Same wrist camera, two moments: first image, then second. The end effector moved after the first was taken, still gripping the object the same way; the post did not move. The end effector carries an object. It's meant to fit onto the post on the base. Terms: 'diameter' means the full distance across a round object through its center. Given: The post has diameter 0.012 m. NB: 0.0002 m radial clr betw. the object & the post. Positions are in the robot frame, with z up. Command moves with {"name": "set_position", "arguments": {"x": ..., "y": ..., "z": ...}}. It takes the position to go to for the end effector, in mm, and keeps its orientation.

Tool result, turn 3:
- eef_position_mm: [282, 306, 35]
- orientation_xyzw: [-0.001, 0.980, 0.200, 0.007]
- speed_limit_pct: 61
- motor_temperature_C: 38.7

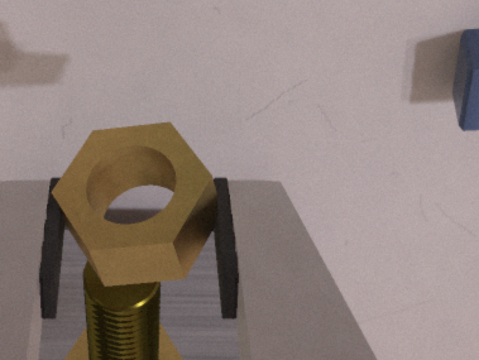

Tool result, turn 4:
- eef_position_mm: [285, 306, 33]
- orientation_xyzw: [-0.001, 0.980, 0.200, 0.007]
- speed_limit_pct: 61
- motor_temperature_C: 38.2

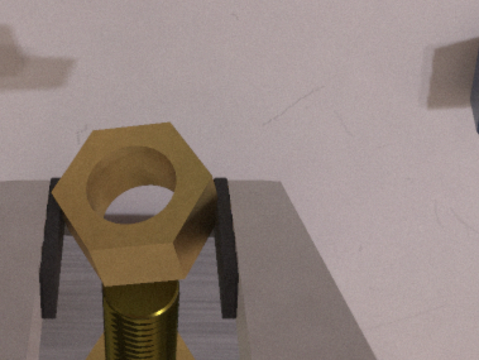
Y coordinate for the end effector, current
306 mm
